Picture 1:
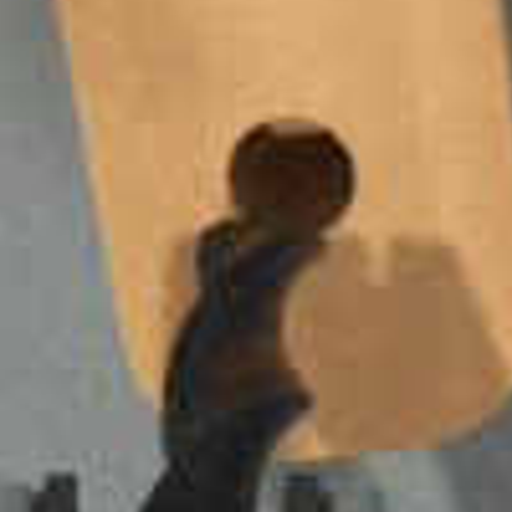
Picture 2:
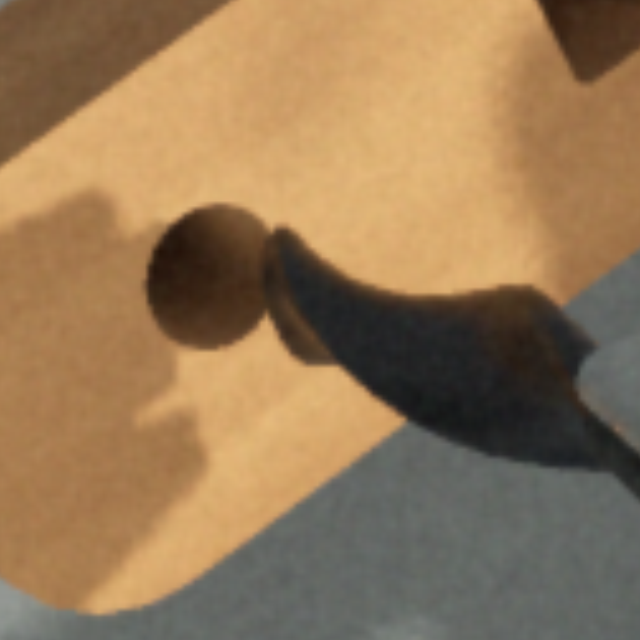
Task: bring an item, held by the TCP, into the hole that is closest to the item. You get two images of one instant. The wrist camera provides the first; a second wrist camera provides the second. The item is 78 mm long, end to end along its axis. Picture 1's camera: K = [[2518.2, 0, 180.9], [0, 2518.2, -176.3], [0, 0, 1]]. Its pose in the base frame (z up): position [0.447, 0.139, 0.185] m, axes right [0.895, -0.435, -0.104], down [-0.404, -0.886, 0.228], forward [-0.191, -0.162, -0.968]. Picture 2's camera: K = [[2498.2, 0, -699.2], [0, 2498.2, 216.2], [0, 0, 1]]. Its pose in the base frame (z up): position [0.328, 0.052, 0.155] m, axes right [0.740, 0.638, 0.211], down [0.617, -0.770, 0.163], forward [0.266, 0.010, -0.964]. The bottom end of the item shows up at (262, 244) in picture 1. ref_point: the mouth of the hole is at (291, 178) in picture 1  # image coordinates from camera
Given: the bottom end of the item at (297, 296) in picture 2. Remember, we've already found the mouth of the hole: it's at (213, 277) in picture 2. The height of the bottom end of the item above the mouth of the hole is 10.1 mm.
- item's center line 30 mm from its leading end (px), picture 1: (226, 467)
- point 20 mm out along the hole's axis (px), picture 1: (271, 297)
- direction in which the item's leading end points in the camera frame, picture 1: [0.10, -0.24, 0.97]
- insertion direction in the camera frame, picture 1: [0.10, -0.23, 0.97]
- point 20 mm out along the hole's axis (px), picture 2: (428, 348)
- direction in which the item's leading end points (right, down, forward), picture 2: [-0.21, -0.17, 0.96]
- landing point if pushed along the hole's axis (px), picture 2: (197, 264)
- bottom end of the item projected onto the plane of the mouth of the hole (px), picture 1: (273, 187)
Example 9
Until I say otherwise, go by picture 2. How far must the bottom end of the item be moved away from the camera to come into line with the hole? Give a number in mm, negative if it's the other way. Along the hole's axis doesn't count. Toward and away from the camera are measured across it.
1.4
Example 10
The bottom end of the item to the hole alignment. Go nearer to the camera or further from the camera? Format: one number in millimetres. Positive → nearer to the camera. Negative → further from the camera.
-1.4
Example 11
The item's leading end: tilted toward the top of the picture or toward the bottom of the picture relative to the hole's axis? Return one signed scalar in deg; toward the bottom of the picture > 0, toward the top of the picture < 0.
-0.7
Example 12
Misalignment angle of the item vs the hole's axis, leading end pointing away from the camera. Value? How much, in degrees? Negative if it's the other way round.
0.1
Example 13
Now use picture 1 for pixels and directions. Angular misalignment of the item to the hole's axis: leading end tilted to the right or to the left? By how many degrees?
left, 0.5°
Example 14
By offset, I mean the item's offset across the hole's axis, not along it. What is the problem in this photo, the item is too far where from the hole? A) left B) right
A
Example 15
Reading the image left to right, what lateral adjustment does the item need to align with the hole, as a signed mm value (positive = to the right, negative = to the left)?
+1.1 mm
